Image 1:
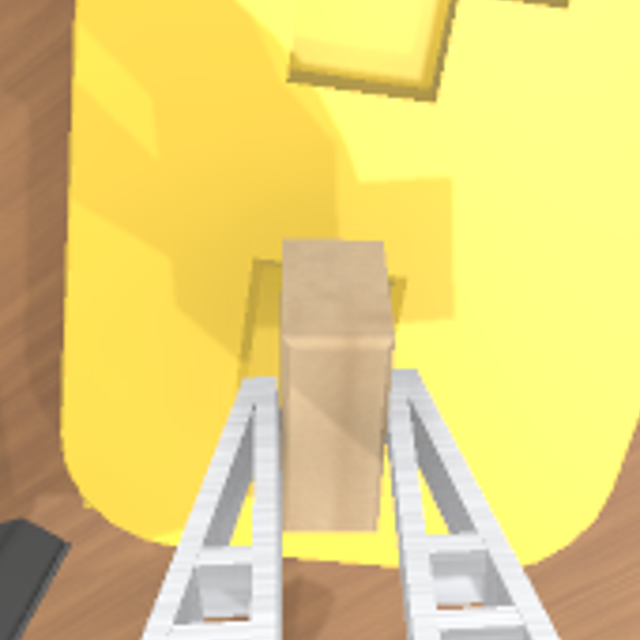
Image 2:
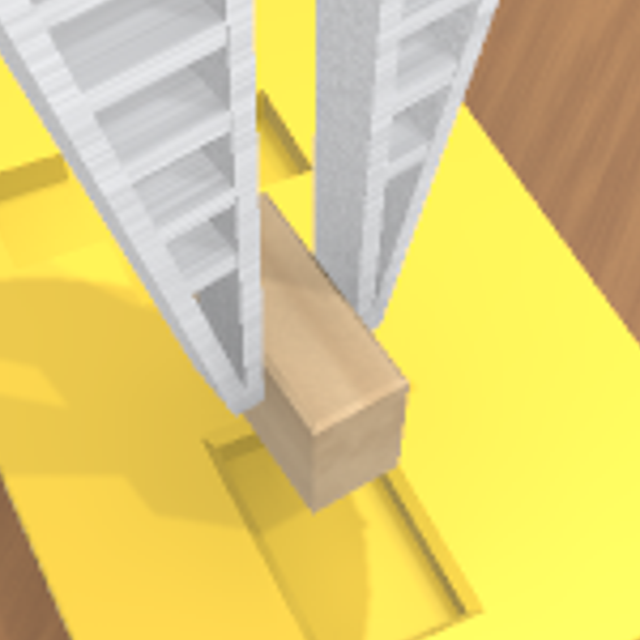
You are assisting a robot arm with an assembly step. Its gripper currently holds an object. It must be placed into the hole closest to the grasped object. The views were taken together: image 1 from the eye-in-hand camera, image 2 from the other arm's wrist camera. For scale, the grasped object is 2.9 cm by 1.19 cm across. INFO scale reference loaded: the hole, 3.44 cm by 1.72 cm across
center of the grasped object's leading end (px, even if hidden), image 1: (328, 337)
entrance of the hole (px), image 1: (309, 391)
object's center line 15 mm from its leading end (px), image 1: (332, 413)
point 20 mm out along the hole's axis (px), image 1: (315, 475)
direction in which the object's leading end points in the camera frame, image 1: [-0.03, -0.68, 0.73]
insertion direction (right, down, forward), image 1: [-0.05, -0.59, 0.80]
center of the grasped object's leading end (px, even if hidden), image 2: (289, 399)
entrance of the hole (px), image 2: (338, 520)
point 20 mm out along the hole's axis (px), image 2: (333, 426)
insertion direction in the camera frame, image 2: [-0.06, 0.55, 0.84]
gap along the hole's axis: 8.5 mm
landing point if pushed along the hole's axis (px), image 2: (293, 439)
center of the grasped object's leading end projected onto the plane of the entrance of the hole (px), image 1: (324, 306)

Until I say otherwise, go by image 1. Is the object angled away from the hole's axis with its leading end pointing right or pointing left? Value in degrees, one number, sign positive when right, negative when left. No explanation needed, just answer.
2

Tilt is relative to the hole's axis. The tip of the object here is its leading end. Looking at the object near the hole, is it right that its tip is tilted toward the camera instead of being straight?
Yes

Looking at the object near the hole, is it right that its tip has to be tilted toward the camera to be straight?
No

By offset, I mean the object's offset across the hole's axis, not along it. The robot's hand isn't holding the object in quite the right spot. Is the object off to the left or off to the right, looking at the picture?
It's off to the right.

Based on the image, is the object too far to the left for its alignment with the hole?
No

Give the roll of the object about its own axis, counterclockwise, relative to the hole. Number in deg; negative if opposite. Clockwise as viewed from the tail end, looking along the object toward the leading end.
7

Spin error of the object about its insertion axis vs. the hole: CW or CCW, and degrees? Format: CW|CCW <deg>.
CCW 7

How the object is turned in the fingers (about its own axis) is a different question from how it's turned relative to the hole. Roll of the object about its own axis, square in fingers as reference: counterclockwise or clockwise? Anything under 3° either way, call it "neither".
clockwise

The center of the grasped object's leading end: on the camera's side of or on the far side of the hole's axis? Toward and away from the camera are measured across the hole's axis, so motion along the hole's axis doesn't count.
camera's side

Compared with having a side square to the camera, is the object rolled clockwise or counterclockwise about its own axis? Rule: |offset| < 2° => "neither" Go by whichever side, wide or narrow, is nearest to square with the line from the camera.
clockwise

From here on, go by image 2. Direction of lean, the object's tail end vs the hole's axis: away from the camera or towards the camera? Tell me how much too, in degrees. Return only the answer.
6° towards

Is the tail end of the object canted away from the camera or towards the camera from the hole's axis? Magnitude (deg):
6° towards

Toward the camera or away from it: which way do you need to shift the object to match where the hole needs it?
Toward
